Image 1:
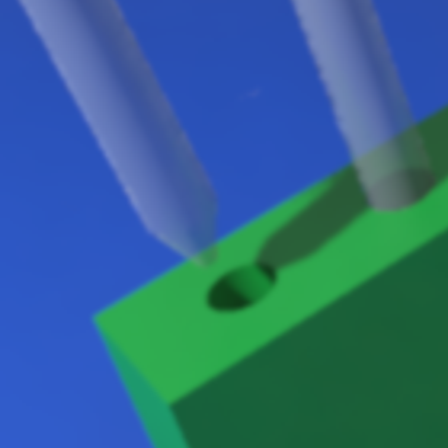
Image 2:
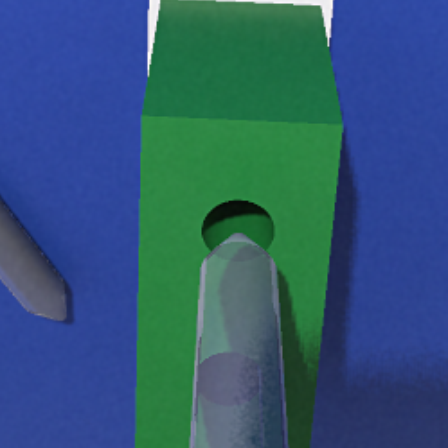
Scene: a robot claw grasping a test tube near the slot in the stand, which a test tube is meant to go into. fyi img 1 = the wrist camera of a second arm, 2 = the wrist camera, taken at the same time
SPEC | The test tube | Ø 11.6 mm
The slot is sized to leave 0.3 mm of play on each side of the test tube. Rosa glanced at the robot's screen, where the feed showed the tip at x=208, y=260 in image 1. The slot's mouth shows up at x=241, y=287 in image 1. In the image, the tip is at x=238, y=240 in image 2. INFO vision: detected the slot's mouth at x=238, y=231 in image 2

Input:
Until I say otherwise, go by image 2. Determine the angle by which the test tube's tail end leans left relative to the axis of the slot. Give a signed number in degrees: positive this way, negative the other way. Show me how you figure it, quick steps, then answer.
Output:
Tip at x=238, y=240
30 mm back along its center line: x=238, y=353
If it were straight, that would be at x=239, y=368
The difference has a component of 0.3 px left
At about 7.5 px/mm, that's 0.3 / 7.5 = 0.0 mm
Its tail end leans asin(0.0 / 30) = 0° that way
Answer: 0

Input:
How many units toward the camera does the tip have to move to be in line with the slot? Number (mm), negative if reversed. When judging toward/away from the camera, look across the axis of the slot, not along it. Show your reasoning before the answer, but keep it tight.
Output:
Image 2: tip at x=238, y=240, slot at x=238, y=231
Image 1: tip at x=208, y=260, slot at x=241, y=287
Let g be the gap along the axis, d the offset away from image 2's camera, and s the offset to the right in image 2
s ≈ 0.1 mm
In image 2 it looks 1.5 mm out along the axis: 0.56 g + 0.83 d = 1.5
In image 1 it looks 5.9 mm out along the axis: 0.84 g + 0.15 d + 0.52 s = 5.9
Solving: g = 7.5 mm, d = -3.3 mm
Answer: -3.3
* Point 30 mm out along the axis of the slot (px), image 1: x=176, y=132
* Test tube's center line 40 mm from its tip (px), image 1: x=98, y=56
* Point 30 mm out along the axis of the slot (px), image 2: x=238, y=350
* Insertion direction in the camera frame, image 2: [0.01, -0.41, 0.91]
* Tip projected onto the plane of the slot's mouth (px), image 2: x=238, y=214
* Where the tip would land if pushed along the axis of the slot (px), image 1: x=224, y=298

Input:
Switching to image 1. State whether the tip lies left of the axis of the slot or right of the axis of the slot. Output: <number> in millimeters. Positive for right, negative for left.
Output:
-3.1
